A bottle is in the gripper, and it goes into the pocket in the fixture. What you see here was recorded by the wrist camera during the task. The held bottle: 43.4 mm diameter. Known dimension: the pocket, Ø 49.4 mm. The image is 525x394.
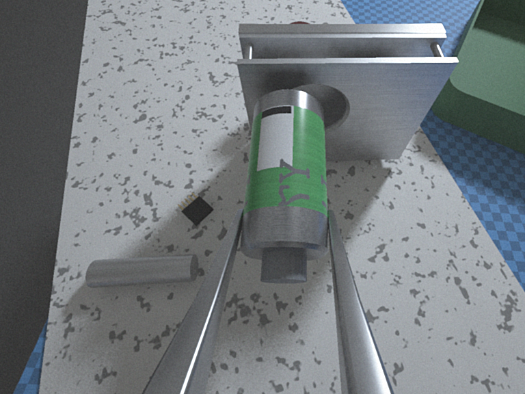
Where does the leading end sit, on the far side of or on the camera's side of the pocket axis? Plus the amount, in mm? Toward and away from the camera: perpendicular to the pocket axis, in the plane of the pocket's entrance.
15.9 mm to the camera's side
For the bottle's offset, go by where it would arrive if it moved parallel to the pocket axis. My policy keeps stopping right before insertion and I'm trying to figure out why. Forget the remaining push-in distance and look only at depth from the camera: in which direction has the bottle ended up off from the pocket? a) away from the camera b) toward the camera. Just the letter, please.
b
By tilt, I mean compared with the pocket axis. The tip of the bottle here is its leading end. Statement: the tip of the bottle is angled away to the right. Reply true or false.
true
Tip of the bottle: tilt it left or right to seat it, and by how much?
Left by 4°
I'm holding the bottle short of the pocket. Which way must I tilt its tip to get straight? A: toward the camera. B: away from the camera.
B
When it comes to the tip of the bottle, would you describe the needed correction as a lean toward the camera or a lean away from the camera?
Away
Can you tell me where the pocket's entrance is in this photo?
[311, 113]
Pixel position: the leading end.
[289, 111]
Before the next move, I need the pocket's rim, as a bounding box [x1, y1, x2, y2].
[276, 86, 347, 134]
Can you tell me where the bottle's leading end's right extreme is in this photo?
[320, 111]
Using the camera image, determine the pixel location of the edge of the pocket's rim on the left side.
[276, 115]
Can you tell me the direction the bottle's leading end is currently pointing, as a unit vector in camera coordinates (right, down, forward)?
[0.00, -0.89, 0.45]
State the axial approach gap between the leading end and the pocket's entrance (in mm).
11.3
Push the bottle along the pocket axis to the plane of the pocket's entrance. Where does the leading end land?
[288, 98]
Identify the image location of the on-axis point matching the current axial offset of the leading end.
[312, 126]
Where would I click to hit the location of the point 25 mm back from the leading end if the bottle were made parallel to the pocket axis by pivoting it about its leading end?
[290, 144]
